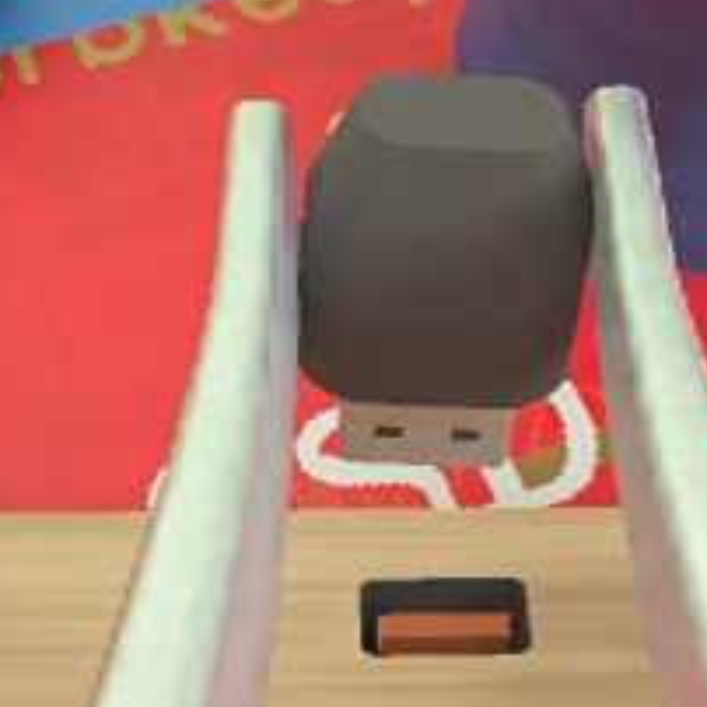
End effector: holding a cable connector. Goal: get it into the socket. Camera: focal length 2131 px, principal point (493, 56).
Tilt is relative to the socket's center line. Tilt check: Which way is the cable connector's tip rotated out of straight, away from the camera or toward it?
The tip is rotated 6° away from the camera.
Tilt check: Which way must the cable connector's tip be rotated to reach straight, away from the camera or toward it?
The tip must be rotated 6° toward the camera.
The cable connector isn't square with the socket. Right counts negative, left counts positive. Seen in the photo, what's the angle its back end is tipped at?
-3°
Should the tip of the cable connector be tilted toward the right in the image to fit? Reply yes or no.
yes
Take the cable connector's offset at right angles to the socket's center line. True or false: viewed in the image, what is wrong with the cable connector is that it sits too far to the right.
False
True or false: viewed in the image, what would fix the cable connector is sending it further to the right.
True
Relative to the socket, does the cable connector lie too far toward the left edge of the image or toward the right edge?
It lies too far toward the left edge.
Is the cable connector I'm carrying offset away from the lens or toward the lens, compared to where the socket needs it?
It's offset away from the lens.
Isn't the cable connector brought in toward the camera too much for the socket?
No
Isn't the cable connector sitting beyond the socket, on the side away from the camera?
Yes
